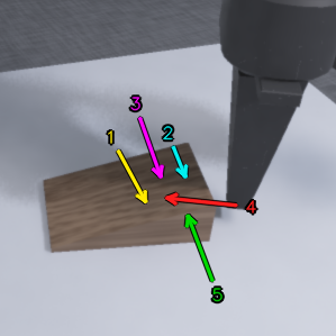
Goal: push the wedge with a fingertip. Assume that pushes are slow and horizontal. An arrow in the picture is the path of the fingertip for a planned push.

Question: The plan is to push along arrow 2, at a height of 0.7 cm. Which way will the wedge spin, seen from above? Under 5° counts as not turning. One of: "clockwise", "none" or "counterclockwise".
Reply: clockwise
